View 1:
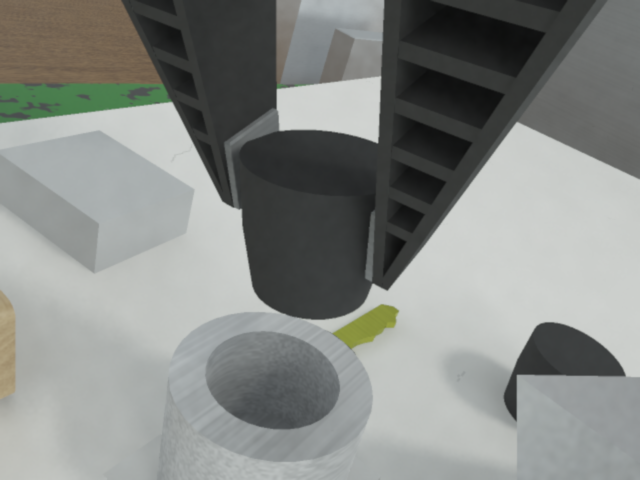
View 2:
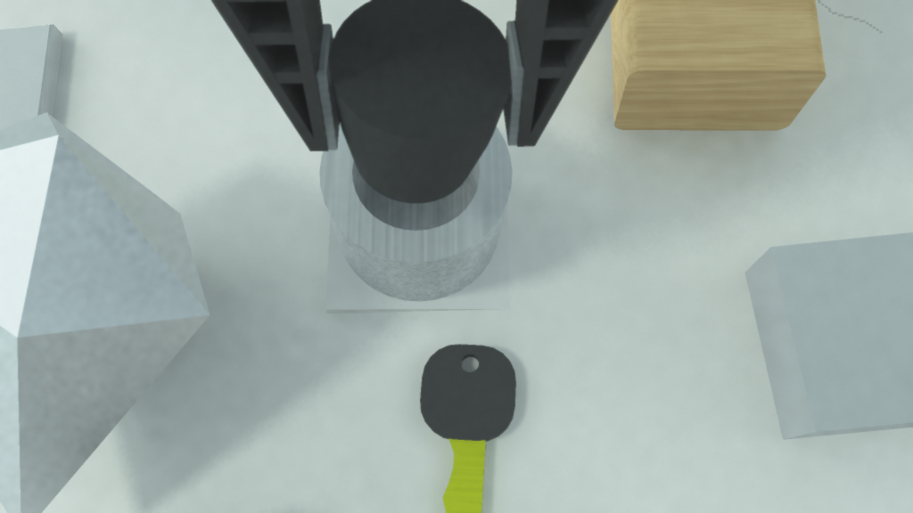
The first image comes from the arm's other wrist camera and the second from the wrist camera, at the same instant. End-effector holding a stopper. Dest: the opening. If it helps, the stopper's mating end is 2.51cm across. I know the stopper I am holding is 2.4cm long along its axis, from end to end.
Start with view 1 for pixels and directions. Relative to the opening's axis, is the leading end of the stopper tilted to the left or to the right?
right
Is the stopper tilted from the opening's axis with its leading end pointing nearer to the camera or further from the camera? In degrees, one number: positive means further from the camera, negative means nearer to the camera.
2
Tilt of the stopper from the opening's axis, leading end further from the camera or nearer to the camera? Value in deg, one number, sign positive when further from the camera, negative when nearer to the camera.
2
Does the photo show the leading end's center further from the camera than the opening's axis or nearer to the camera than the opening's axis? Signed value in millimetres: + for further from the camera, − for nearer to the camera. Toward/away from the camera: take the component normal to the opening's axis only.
4
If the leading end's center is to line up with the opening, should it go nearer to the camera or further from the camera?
nearer
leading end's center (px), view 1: [310, 282]
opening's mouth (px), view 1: [273, 375]
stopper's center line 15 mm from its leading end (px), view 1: [318, 208]
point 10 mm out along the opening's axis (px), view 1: [283, 334]
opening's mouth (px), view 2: [416, 170]
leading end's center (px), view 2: [414, 149]
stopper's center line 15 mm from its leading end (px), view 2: [419, 98]
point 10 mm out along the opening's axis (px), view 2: [415, 147]
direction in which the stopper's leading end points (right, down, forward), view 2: [-0.10, 0.40, 0.91]
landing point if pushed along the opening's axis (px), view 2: [416, 194]
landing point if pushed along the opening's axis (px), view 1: [290, 362]
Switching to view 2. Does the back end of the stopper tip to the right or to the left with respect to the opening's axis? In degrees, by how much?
5 degrees right
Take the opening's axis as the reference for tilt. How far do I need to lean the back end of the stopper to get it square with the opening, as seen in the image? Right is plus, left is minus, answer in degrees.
-5°
